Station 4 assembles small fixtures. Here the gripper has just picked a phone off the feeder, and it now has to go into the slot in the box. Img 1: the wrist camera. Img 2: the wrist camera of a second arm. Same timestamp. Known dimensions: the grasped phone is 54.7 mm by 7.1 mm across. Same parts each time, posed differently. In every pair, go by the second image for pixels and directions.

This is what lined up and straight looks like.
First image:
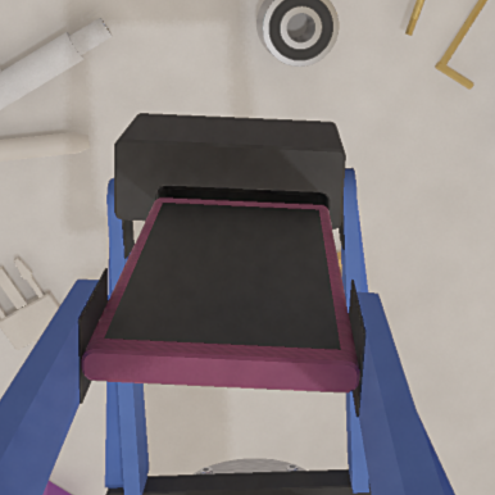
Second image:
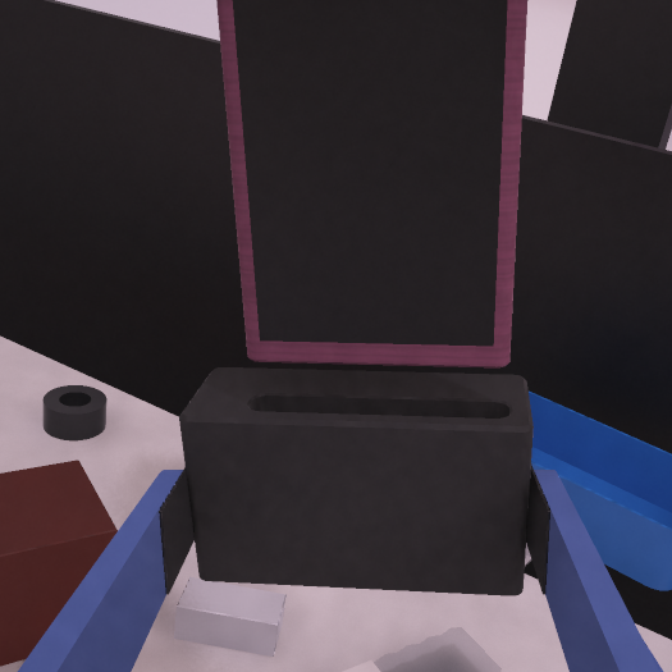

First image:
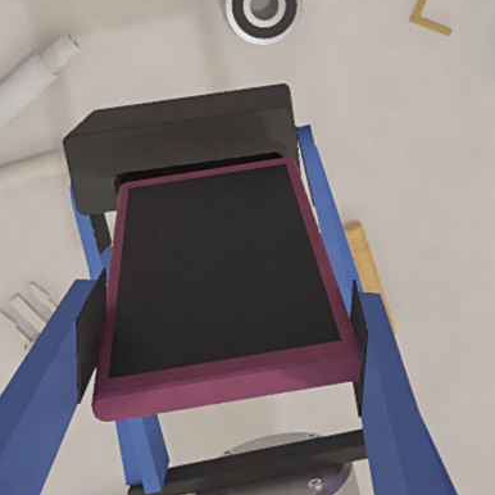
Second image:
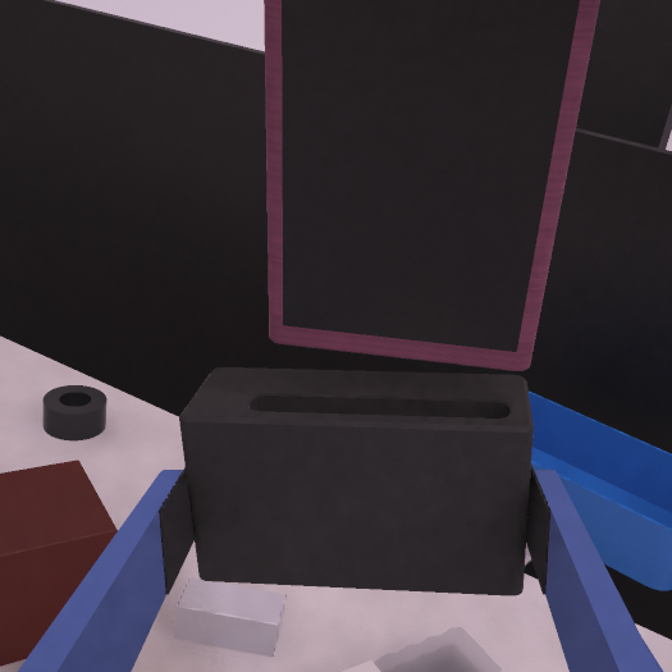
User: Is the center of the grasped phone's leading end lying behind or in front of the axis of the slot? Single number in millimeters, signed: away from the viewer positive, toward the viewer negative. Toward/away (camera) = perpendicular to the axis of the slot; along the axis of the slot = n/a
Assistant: 1.1

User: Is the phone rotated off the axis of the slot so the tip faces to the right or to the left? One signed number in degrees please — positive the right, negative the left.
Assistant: -4.4

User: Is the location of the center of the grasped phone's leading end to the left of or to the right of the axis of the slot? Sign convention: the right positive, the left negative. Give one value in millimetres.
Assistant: 4.5

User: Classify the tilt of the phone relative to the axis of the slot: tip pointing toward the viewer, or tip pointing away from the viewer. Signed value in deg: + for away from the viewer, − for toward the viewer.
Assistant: 10.1

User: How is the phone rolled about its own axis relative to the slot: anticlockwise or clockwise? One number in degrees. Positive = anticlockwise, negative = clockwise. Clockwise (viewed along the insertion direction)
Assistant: -0.7
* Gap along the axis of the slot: 12.2 mm

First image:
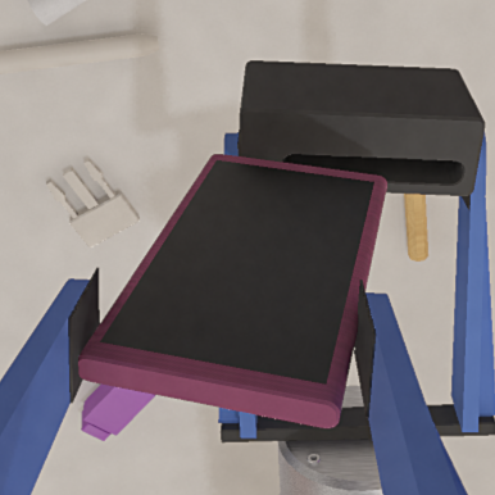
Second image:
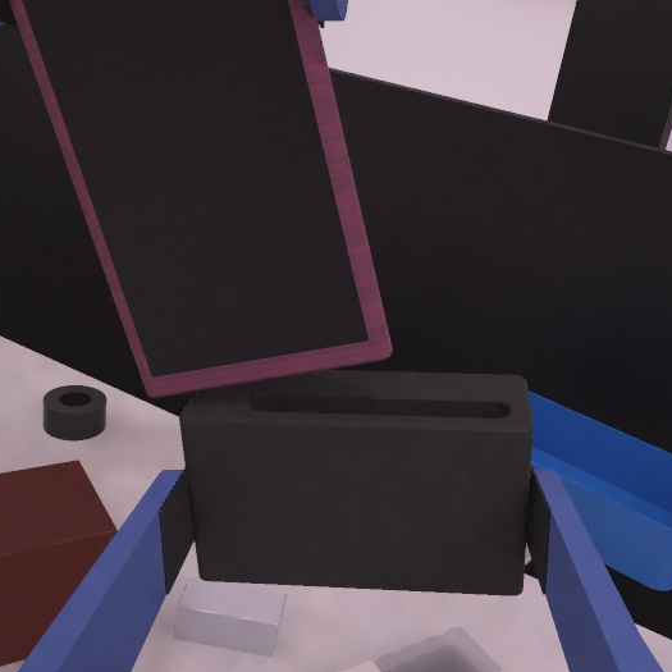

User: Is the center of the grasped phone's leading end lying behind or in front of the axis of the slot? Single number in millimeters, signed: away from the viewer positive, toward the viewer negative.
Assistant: 5.0

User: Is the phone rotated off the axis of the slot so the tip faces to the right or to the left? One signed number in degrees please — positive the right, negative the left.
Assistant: 11.2

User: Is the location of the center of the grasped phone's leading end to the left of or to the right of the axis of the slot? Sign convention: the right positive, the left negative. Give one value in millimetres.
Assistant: -23.1

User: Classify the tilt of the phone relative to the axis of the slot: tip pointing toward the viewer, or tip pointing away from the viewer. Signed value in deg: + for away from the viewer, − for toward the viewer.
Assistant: -3.0

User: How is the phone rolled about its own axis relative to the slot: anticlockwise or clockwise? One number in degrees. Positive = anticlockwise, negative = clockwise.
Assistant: -0.2
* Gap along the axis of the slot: 6.2 mm
